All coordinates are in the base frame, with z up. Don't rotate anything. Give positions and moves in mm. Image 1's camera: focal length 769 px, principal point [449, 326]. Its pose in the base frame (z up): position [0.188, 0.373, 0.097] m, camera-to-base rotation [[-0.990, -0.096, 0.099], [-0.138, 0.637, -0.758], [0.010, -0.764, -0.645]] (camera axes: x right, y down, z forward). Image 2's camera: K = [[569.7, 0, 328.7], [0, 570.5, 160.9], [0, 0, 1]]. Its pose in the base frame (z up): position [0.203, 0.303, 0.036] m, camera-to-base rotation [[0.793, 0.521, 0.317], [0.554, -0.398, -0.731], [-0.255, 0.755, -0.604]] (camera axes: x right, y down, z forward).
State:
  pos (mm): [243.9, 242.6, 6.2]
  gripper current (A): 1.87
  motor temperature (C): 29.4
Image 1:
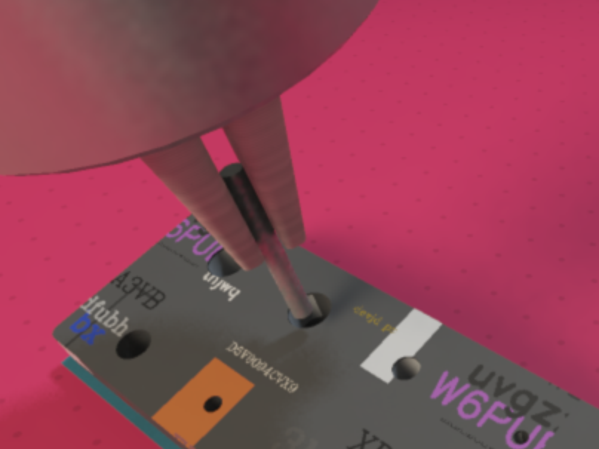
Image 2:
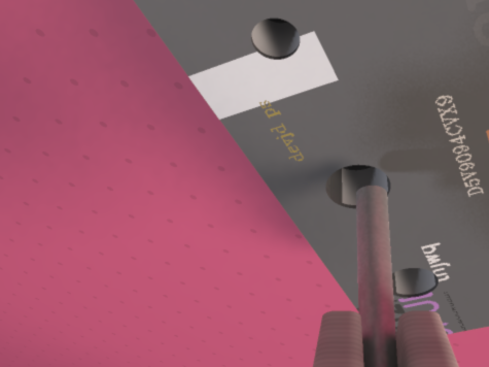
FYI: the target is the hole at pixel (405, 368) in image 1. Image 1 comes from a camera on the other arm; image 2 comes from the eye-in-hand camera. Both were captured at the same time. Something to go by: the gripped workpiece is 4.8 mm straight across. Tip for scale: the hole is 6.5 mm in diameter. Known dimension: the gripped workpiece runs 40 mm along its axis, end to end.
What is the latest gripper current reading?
1.87 A
